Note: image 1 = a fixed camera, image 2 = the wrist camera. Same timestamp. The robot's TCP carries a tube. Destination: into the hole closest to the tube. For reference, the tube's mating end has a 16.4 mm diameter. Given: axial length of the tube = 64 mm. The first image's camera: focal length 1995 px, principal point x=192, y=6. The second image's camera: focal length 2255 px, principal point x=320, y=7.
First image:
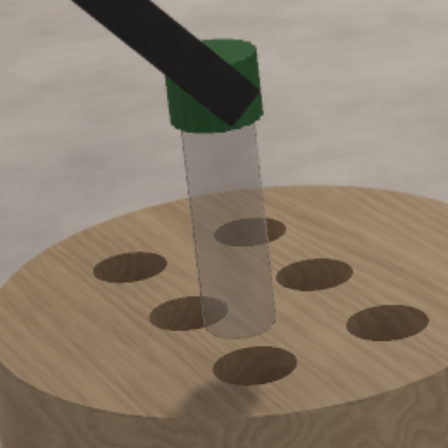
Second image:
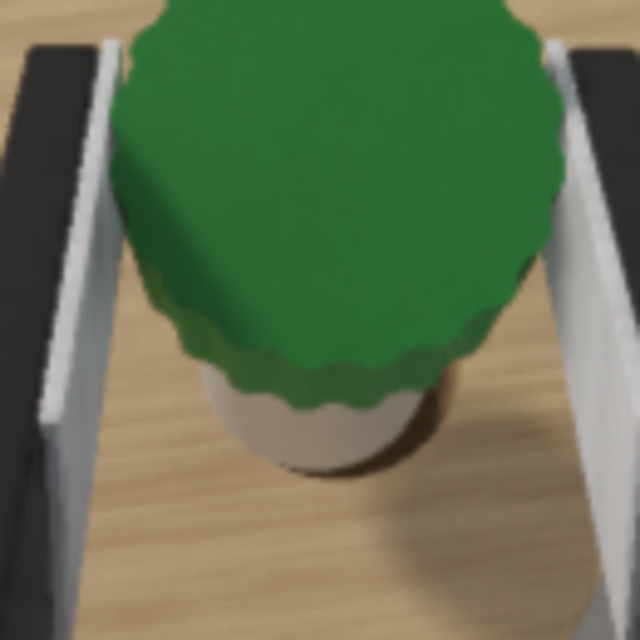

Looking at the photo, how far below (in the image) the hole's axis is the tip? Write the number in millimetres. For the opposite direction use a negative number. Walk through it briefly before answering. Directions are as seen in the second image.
Tip at x=314, y=355, hole at x=336, y=351
Gap along the axis ≈ 9.8 mm
Pushed straight in, it lands at x=312, y=374
Its miss has a component of 23.5 px toward the bottom of the picture
Scale that way ≈ 13.23 px/mm
Offset = 23.5 / 13.23 = 1.8 mm
Answer: 1.8
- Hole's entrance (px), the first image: x=254, y=365
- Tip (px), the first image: x=240, y=324
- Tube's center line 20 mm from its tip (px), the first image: x=231, y=242
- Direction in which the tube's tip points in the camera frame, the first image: [0.11, 0.95, 0.28]
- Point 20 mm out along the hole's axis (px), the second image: x=343, y=306
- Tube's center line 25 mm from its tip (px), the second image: x=321, y=294
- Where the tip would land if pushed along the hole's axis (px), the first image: x=244, y=364
